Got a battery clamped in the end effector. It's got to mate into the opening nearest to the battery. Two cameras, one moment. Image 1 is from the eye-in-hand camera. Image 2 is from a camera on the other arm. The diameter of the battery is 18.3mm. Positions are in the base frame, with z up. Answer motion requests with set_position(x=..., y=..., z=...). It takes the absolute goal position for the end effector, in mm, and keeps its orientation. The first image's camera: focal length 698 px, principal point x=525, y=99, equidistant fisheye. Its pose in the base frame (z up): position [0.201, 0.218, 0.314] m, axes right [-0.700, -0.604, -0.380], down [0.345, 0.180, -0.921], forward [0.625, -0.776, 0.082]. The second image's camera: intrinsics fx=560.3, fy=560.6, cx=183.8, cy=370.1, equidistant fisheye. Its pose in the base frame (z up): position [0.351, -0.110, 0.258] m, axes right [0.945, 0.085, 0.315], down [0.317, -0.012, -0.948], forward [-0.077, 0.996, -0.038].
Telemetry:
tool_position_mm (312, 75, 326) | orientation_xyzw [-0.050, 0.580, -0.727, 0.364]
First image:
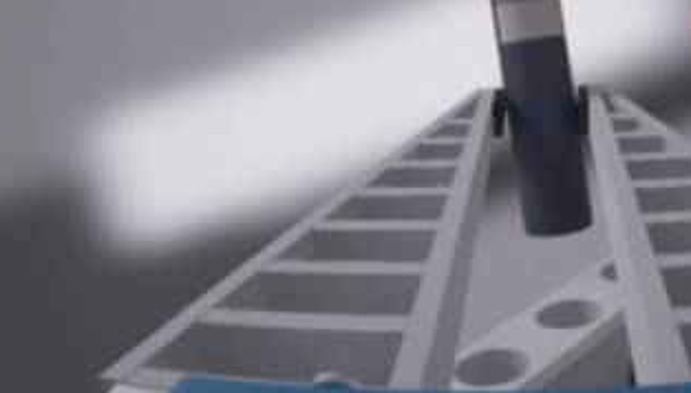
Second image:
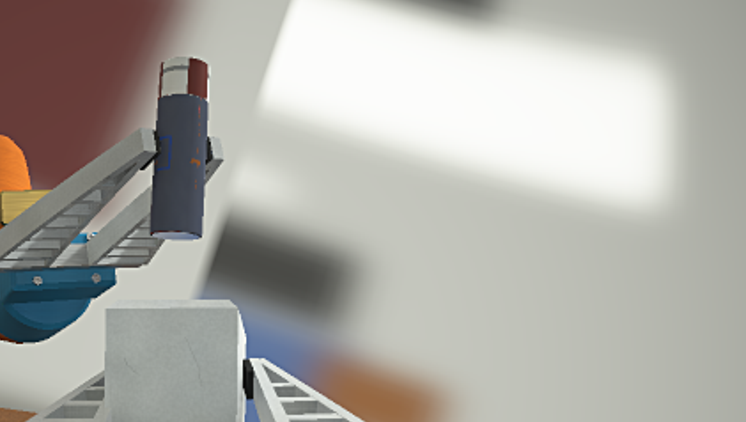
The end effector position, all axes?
(312, 75, 326)
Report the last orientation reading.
[-0.050, 0.580, -0.727, 0.364]
